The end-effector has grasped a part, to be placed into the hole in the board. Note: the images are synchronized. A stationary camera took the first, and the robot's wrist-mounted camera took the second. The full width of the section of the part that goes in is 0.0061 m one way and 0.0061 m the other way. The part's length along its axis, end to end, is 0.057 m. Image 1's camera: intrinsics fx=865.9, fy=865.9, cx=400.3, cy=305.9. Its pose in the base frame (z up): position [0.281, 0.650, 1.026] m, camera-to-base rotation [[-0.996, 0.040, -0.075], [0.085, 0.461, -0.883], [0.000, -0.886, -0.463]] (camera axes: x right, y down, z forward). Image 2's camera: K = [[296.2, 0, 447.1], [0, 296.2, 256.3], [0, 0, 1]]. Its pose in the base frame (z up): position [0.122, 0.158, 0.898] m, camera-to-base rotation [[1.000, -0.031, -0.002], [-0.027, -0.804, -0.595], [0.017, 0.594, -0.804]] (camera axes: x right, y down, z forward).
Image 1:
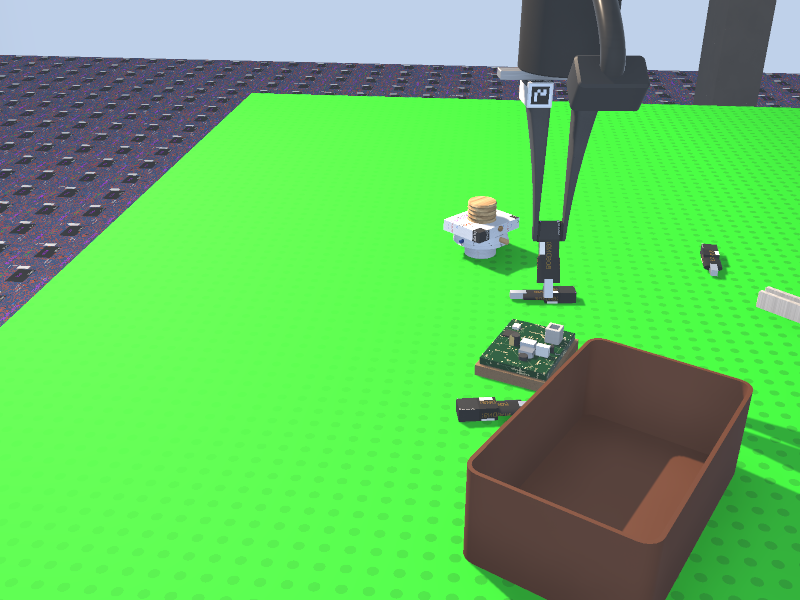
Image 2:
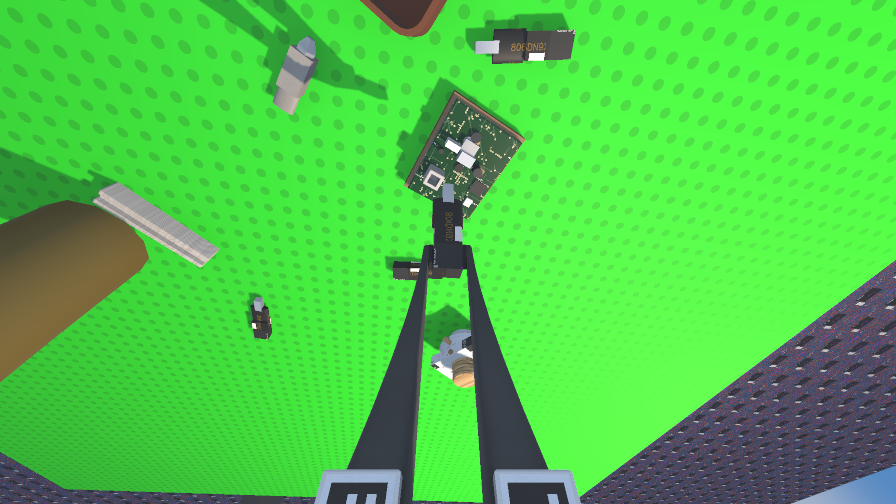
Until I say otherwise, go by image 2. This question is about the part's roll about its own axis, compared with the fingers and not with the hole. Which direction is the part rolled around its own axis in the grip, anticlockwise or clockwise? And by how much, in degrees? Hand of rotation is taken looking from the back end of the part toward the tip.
Unclear from this view: probably between 14 deg clockwise and 14 deg anticlockwise. I'd look again from closer, or from another side.
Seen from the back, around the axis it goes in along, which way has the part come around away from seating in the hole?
Counterclockwise
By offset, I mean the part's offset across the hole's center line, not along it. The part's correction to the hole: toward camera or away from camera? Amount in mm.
Away from camera, 8.1 mm.
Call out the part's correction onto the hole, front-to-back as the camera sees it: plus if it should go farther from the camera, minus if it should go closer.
+8.1 mm
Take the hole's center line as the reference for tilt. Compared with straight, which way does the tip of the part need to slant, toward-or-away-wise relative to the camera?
Away from the camera
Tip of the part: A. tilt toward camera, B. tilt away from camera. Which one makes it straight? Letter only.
B
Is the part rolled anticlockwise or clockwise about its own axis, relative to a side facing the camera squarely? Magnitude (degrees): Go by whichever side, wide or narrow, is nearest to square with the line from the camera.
Unclear from this view: probably between 22 deg clockwise and 6 deg anticlockwise. I'd look again from closer, or from another side.
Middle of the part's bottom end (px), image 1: [548, 297]
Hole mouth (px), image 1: [554, 326]
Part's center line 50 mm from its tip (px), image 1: [548, 230]
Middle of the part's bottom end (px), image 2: [447, 187]
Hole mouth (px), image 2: [433, 180]
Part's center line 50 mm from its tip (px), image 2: [447, 260]
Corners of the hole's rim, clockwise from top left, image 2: [431, 173], [440, 178], [435, 187], [426, 182]
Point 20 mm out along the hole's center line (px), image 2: [433, 192]
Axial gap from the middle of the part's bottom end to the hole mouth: 29.6 mm
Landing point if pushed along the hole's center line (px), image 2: [447, 169]
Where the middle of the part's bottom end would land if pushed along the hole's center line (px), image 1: [545, 332]
